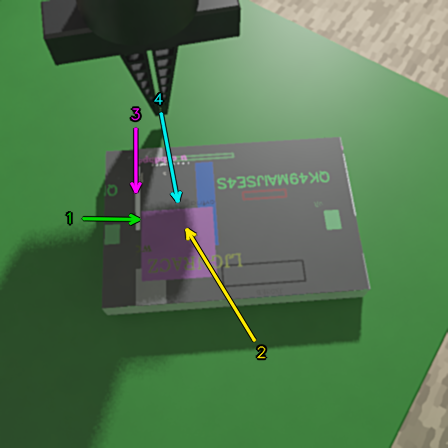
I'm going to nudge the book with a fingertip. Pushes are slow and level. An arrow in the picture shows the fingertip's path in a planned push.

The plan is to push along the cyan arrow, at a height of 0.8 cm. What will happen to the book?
It slides, and turns counterclockwise by about 15° (seen from above).
